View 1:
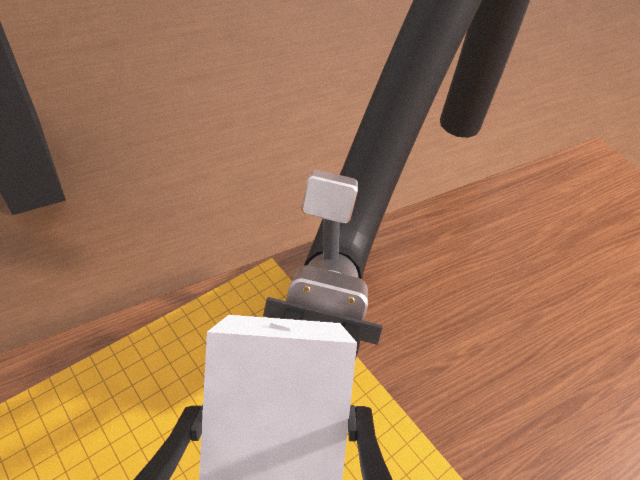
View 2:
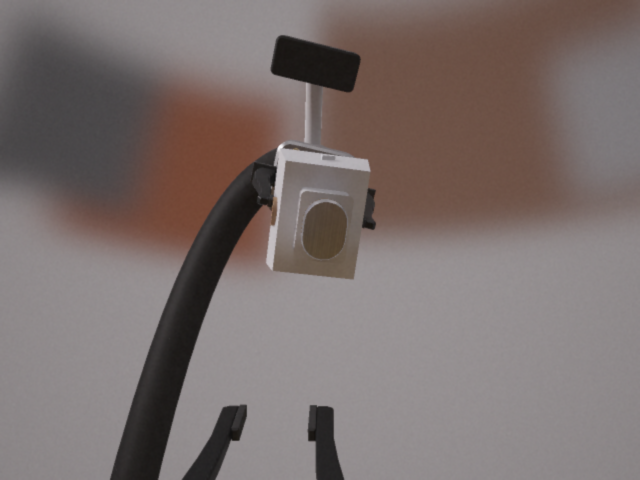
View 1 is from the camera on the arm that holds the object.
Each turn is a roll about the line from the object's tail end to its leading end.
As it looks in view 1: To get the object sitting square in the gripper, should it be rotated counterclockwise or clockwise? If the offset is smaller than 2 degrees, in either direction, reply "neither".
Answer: Counterclockwise

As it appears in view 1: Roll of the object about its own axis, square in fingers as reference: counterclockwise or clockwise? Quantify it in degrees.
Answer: Clockwise, 6 degrees

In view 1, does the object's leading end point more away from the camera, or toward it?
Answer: Away

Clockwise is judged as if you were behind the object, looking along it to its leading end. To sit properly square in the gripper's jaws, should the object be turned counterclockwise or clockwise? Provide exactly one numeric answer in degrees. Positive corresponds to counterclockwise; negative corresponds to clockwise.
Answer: 6
